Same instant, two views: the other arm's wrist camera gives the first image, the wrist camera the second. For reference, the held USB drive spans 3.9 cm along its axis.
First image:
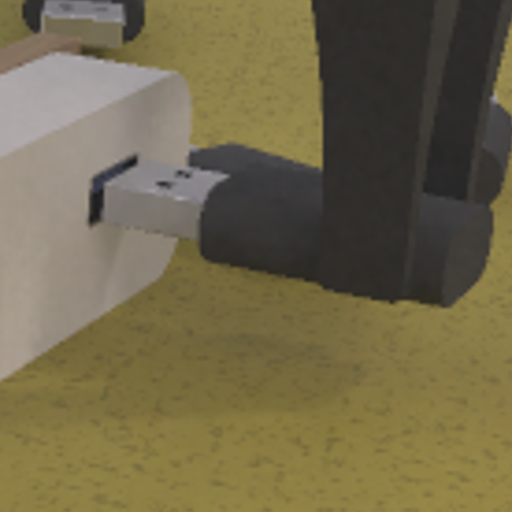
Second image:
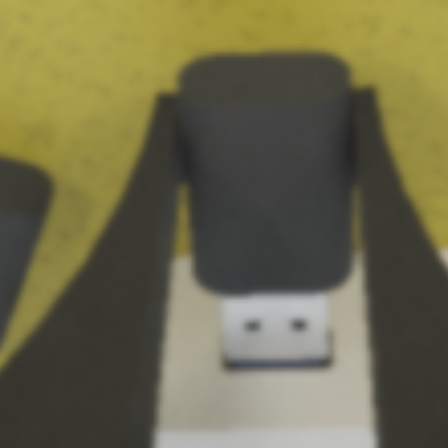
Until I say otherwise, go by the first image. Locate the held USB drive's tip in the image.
(123, 190)
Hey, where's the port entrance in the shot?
(113, 189)
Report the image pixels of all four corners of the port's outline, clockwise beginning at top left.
(92, 179), (137, 155), (134, 199), (88, 225)
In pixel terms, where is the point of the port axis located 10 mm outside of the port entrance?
(200, 205)
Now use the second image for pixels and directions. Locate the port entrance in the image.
(277, 349)
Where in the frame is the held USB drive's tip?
(277, 343)
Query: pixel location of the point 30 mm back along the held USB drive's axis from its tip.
(267, 143)
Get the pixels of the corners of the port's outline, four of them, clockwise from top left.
(225, 332), (330, 330), (331, 366), (223, 369)
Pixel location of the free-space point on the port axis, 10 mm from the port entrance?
(274, 287)
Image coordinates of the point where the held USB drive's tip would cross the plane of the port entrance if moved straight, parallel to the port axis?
(277, 350)
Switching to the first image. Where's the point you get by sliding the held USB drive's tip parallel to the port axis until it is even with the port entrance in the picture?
(113, 188)
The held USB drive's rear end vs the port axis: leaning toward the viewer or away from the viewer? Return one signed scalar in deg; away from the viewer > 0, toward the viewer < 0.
0
